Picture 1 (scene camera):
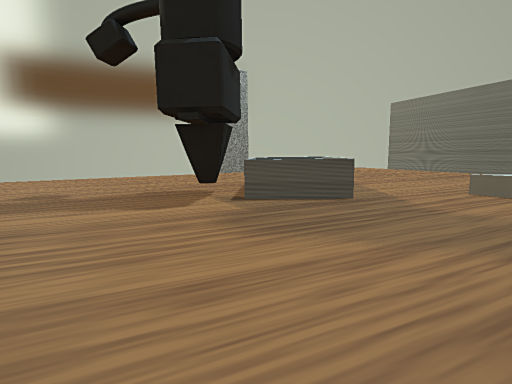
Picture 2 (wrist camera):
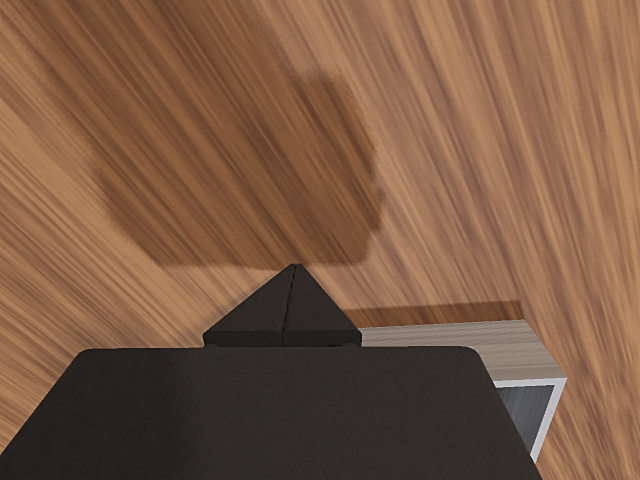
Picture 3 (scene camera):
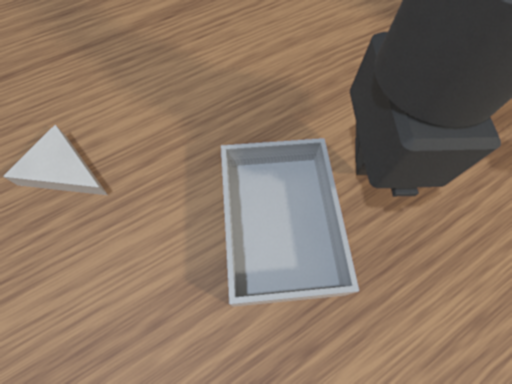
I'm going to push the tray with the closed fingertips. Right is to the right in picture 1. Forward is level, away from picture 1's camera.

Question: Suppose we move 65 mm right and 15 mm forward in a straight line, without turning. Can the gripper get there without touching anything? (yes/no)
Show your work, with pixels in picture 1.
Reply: Path of the gripper's tip: (207, 183) to (271, 181)
Height above the table: 12 mm to 12 mm
After 25 mm, a finger hits the tray at (247, 158).
Answer: no
